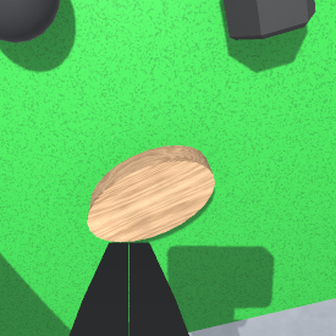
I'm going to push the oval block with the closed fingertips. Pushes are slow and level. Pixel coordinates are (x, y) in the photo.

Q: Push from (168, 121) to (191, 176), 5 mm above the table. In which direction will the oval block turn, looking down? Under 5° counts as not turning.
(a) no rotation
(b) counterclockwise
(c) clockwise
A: c
